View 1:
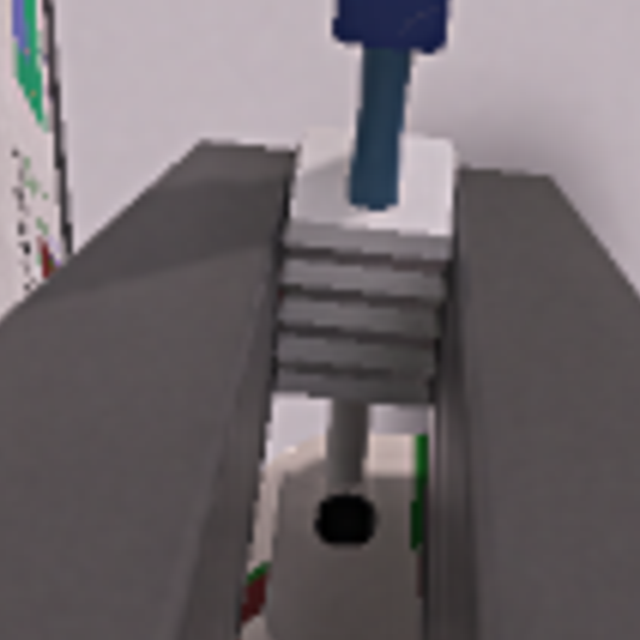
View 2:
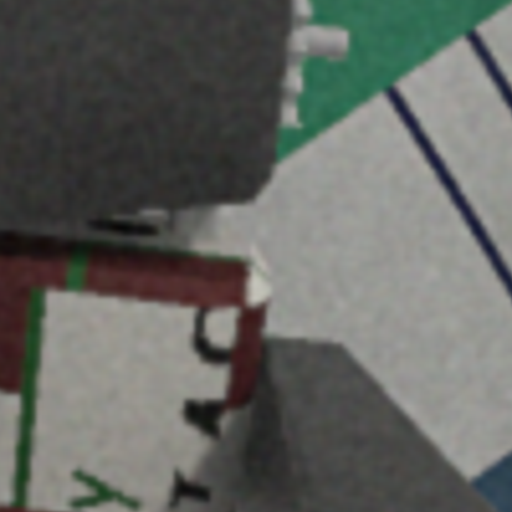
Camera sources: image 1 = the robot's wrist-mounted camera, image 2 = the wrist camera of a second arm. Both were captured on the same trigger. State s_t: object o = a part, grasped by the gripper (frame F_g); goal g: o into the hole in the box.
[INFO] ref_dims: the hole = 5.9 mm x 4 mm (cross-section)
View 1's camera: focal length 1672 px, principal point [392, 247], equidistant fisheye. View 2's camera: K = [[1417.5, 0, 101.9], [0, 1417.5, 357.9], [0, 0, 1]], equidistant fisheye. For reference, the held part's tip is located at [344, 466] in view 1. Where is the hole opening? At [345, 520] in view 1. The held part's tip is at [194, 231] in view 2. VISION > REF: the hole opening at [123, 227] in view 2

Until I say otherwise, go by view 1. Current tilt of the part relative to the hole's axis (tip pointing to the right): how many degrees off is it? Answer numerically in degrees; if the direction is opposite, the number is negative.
-3

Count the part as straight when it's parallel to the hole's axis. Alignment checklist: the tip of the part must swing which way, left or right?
right

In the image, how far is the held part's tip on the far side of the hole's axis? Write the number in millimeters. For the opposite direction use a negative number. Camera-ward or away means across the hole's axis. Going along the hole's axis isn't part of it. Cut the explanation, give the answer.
6

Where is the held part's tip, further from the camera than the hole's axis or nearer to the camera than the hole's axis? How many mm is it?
further, 6 mm

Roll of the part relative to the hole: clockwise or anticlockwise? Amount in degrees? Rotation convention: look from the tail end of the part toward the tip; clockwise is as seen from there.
clockwise, 1°

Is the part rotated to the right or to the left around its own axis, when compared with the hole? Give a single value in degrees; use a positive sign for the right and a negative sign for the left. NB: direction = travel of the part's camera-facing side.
-1

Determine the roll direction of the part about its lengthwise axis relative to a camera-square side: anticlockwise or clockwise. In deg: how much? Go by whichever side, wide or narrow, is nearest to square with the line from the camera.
Hard to tell from this view: probably between 28° clockwise and 5° anticlockwise. I'd look again from closer, or from another side.

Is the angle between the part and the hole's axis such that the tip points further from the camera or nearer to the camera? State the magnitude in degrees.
further, 1°
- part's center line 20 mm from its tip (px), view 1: [366, 250]
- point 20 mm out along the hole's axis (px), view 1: [354, 294]
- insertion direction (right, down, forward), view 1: [-0.05, 0.87, 0.50]
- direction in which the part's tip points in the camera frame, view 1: [-0.10, 0.85, 0.52]
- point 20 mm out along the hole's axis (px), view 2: [149, 2]
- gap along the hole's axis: 0 mm
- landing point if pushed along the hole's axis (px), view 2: [194, 234]
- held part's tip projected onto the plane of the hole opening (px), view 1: [344, 469]
